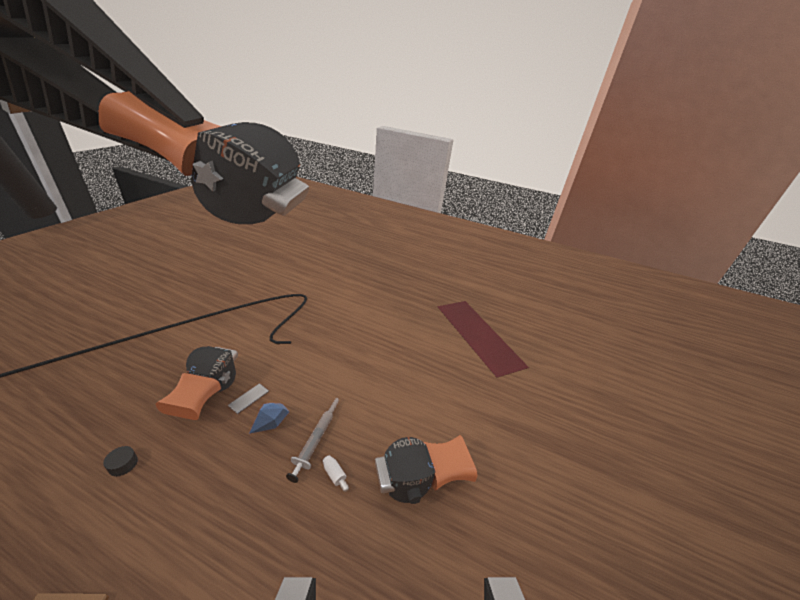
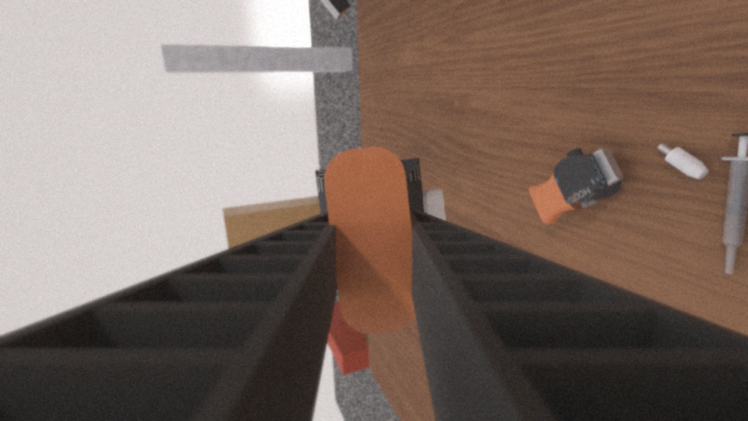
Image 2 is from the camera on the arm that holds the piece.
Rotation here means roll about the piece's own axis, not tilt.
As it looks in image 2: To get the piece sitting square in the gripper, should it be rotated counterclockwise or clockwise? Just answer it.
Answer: Clockwise
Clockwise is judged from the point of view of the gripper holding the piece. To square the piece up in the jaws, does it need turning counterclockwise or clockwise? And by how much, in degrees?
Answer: 7° clockwise
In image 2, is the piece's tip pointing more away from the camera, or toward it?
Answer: Away
